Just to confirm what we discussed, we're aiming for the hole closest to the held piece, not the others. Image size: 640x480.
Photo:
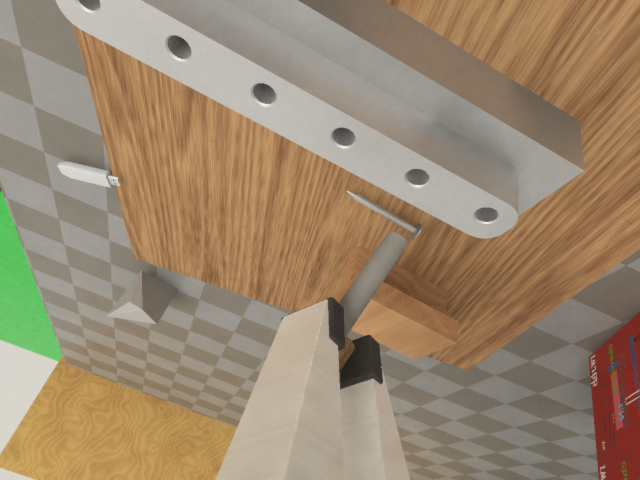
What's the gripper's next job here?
Tilt the held piece's tail end 21 degrees right and 15 degrees to the near side, pivoting on its tip. Move the held piece 2.5 mm right and 2.1 mm to the near side. Then push it straight in.
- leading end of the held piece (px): (397,238)
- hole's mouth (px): (417,178)
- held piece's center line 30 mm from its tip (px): (347,311)
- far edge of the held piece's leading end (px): (397,243)
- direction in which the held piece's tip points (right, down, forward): [0.57, -0.78, 0.27]
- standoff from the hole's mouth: 27.4 mm
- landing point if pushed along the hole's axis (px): (409,181)
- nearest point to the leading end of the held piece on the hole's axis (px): (406,236)
